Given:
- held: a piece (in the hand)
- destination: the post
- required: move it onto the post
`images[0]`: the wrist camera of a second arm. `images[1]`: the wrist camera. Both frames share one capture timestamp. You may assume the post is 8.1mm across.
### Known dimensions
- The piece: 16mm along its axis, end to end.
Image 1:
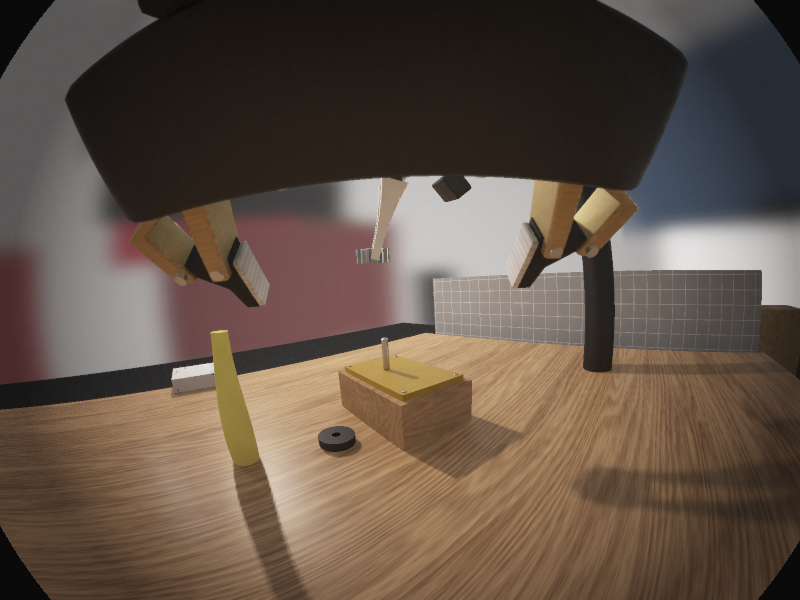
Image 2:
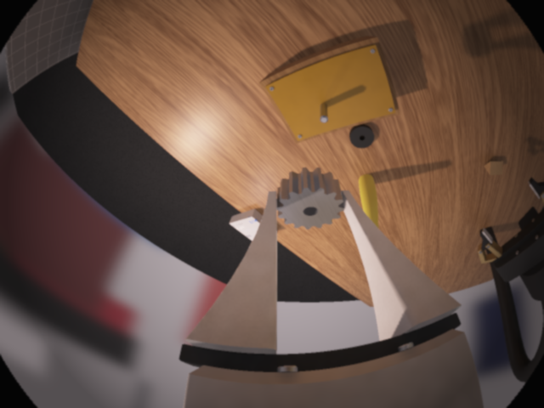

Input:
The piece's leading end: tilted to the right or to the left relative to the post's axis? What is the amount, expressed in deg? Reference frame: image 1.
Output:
0 degrees
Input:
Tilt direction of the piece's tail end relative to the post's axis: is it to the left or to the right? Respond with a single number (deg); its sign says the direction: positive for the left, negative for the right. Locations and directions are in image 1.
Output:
0
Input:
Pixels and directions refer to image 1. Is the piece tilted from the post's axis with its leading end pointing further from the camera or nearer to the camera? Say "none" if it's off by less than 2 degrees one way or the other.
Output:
further
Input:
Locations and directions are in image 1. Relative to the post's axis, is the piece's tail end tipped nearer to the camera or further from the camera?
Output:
nearer
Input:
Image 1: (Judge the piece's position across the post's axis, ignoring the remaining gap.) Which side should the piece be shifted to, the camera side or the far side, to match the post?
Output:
The camera side, 7.6 mm.
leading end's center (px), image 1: (373, 262)
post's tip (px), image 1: (384, 338)
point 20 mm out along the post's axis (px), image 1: (383, 320)
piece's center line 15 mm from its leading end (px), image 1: (372, 249)
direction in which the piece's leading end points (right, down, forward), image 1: [0.04, 0.98, 0.21]
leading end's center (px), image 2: (309, 191)
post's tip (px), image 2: (324, 120)
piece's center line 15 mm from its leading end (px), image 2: (310, 210)
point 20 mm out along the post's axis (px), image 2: (324, 129)
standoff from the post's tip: 88.3 mm
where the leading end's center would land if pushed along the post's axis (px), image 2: (315, 125)
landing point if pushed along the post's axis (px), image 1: (377, 337)
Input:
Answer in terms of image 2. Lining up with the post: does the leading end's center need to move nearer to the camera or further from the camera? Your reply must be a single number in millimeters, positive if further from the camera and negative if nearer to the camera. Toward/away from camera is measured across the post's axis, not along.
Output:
-7.0
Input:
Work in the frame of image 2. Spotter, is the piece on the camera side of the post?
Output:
No
